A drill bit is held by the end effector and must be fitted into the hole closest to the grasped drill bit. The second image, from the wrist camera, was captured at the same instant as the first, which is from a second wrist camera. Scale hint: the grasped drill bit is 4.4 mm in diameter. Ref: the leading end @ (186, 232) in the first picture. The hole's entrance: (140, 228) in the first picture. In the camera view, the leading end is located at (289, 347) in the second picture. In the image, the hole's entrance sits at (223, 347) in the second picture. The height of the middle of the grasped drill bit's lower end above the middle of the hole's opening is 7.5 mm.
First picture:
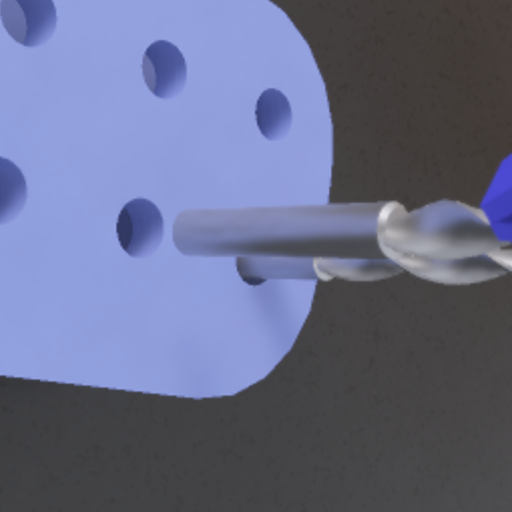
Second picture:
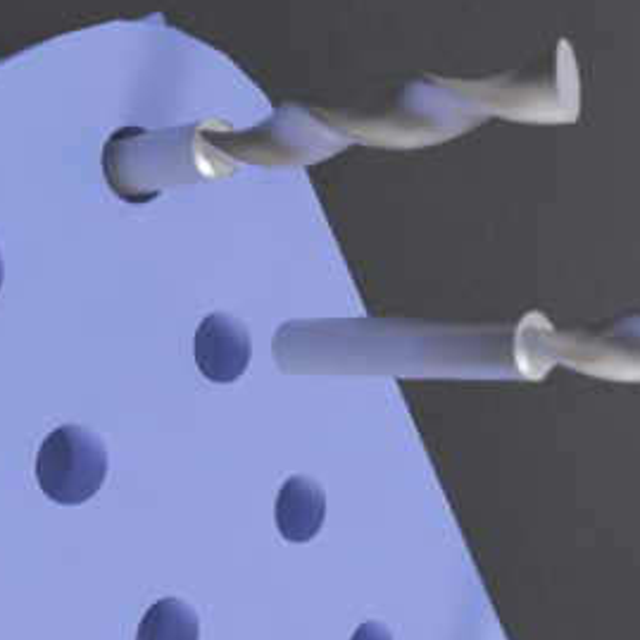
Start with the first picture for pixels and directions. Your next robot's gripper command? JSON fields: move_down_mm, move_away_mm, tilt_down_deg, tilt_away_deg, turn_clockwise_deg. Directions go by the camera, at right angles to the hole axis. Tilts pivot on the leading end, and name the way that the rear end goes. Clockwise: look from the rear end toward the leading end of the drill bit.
{"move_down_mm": -0.5, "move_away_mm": 0.5, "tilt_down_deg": 0, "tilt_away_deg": 0, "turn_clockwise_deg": 0}
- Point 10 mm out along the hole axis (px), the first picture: (208, 226)
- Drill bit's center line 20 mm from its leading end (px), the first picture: (353, 230)
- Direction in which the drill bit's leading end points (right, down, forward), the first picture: [-0.70, 0.02, 0.72]
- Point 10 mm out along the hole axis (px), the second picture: (303, 347)
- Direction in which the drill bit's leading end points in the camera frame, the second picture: [-0.70, 0.02, 0.72]
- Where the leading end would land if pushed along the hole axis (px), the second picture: (230, 347)
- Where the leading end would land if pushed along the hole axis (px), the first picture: (136, 233)
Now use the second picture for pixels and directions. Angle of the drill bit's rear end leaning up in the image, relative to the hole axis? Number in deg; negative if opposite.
0
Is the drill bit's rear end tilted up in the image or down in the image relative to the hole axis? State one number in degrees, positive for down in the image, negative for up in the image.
0
